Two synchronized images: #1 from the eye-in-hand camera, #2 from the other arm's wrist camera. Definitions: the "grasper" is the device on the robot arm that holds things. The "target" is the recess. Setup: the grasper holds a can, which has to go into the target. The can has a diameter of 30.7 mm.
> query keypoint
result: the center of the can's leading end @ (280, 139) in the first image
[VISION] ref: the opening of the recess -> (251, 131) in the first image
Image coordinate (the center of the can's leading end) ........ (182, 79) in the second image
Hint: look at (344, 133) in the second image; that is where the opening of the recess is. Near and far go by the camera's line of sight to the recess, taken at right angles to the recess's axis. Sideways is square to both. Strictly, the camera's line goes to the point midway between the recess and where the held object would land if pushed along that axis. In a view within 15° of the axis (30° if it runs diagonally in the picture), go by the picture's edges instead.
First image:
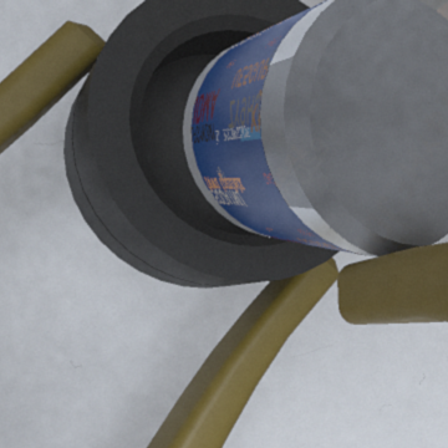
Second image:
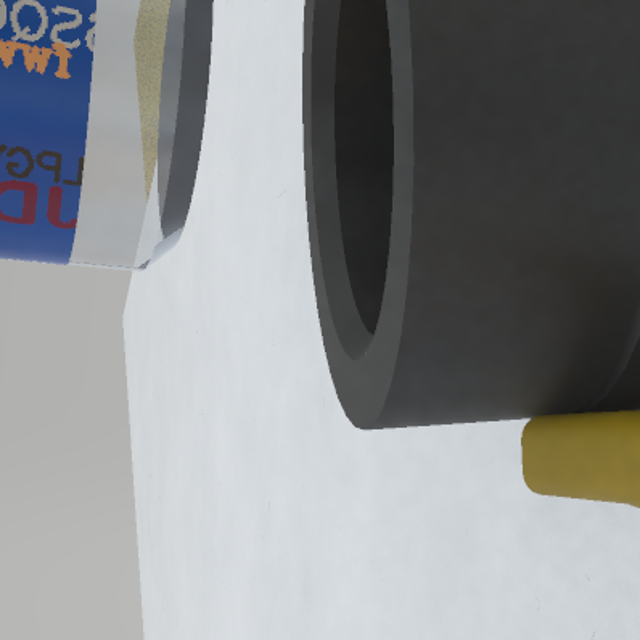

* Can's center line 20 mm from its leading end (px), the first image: (329, 133)
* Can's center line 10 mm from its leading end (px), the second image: (32, 50)
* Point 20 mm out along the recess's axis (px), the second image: (77, 118)
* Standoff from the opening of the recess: 12.6 mm
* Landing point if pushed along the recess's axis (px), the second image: (347, 91)
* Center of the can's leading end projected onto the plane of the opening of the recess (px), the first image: (254, 153)
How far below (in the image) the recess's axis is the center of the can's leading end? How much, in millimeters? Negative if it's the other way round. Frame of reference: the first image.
3.4
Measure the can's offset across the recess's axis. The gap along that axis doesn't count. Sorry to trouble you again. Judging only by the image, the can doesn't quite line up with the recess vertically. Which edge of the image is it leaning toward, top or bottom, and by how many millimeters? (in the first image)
Bottom, 3.4 mm
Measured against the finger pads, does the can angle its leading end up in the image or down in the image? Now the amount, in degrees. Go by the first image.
11 degrees up
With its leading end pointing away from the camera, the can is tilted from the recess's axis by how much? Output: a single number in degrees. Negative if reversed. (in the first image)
5
